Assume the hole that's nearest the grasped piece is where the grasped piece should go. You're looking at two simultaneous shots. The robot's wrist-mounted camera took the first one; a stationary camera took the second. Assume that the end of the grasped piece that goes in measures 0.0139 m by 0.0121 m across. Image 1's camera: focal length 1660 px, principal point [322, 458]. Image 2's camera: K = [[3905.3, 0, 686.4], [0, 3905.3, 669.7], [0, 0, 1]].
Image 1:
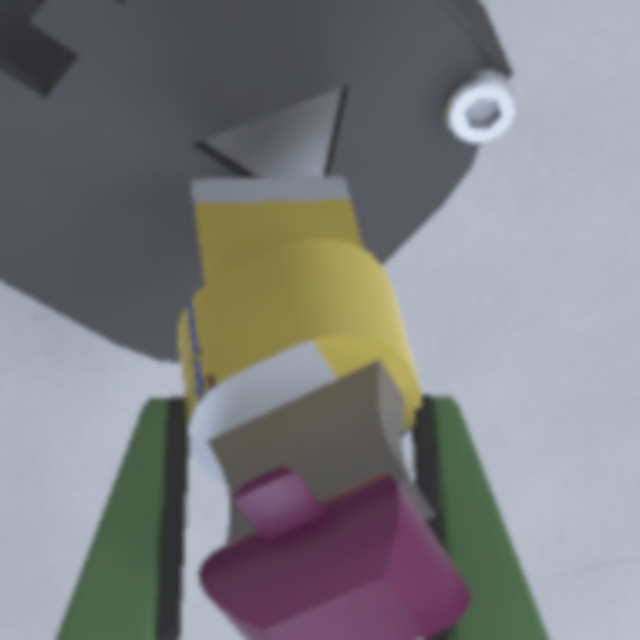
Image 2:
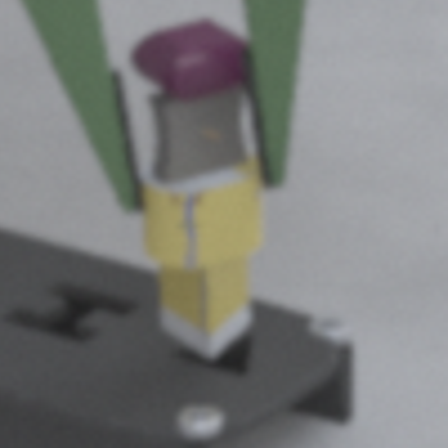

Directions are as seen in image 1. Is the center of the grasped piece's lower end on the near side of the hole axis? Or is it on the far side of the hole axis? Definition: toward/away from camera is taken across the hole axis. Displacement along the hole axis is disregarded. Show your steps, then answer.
Image 1: tip at [266, 213], hole at [286, 153]
Image 2: tip at [207, 337], hole at [222, 355]
Let g be the gap along the axis, d the offset away from image 1's camera, and s the offset to the right in image 1
s ≈ -2.9 mm
In image 1 it looks 4.9 mm out along the axis: 0.54 g + 0.84 d + 0.01 s = 4.9
In image 2 it looks 2.9 mm out along the axis: 0.89 g - 0.44 d + 0.11 s = 2.9
Solving: g = 4.9 mm, d = 2.7 mm
Answer: Far side
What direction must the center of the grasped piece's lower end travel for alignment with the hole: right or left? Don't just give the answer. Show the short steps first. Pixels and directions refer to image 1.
Tip at [266, 213], hole at [286, 153]
Gap along the axis ≈ 4.9 mm
Pushed straight in, it lands at [260, 183]
Its miss has a component of 31.1 px left
Scale that way ≈ 10.66 px/mm
Offset = 31.1 / 10.66 = 2.9 mm
Answer: Right
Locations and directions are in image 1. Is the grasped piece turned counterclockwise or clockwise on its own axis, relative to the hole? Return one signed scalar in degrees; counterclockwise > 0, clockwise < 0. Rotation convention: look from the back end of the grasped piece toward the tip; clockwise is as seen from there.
-22
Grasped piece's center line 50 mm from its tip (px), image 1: [342, 615]
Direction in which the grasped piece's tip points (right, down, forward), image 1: [-0.13, -0.67, 0.73]
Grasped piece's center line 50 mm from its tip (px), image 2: [195, 42]
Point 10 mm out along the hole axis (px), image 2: [219, 298]
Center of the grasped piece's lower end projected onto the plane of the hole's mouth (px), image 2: [208, 364]
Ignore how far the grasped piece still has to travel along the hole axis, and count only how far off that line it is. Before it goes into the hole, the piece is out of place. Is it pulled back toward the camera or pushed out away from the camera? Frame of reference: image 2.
Pulled back
